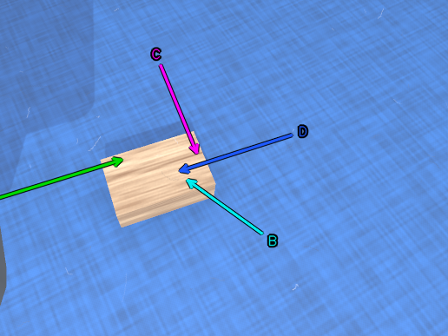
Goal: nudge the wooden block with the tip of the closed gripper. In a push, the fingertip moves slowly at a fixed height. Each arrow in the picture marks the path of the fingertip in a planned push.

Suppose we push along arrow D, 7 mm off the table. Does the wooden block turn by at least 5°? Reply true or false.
false
